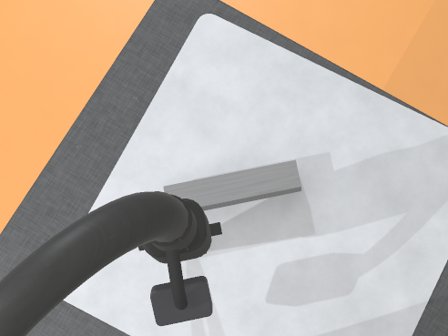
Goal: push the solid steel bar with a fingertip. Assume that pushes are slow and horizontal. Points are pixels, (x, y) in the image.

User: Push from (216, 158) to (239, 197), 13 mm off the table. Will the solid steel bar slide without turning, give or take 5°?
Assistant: Yes
